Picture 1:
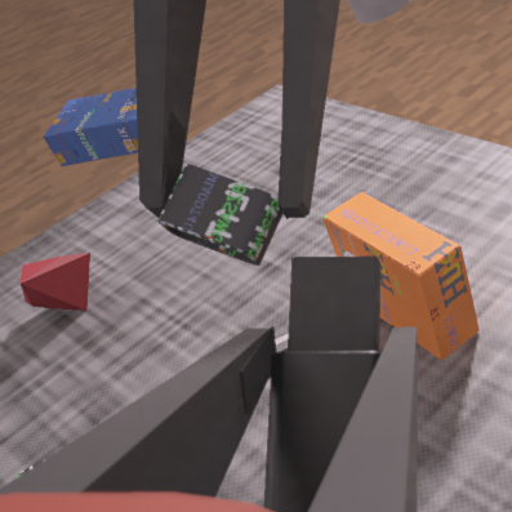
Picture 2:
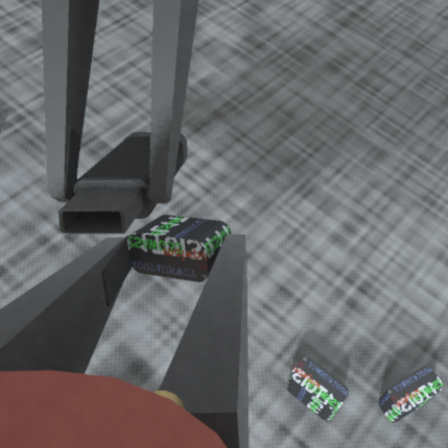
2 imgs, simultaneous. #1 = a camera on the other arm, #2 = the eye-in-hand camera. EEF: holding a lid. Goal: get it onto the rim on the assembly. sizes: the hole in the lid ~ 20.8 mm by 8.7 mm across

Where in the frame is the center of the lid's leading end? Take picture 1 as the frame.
(209, 244)

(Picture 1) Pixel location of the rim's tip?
(337, 261)

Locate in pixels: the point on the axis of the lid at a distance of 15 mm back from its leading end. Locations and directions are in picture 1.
(235, 188)

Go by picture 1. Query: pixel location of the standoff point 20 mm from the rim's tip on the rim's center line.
(339, 179)

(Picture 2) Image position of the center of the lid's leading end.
(194, 236)

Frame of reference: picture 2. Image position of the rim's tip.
(92, 221)

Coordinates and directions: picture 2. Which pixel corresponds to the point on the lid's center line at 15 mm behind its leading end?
(167, 257)

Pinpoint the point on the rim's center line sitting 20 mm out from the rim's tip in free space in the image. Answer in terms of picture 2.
(69, 247)

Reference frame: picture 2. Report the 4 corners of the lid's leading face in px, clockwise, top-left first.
(156, 213), (230, 221), (233, 260), (160, 250)

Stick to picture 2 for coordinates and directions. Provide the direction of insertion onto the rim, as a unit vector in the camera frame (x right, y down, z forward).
[0.00, -0.35, 0.94]

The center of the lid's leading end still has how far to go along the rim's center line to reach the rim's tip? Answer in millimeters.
5 mm

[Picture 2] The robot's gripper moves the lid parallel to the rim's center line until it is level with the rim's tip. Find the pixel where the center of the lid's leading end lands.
(197, 230)

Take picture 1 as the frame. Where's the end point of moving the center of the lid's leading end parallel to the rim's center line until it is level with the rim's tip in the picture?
(207, 265)

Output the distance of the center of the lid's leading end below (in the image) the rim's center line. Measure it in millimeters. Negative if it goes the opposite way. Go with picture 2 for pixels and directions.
3

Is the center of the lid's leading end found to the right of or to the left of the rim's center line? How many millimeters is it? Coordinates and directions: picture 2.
right, 31 mm

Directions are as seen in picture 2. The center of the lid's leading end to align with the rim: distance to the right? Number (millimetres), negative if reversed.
-31

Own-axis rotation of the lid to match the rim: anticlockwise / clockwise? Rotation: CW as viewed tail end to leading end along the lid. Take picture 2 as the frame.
clockwise

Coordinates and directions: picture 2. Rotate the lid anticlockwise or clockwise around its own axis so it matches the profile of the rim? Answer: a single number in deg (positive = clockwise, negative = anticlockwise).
2

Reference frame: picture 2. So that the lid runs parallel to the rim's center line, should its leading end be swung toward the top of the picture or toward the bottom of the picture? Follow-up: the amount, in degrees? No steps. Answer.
down, 1°

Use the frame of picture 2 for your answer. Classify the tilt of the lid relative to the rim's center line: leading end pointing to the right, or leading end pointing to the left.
right

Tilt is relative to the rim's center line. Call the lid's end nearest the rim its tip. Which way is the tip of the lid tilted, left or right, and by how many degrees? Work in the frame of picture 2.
Right, 21 degrees

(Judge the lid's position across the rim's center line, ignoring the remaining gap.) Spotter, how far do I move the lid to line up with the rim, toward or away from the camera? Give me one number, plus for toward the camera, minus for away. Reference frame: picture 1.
+11 mm

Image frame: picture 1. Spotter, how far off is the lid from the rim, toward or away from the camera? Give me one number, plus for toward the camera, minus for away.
-11 mm
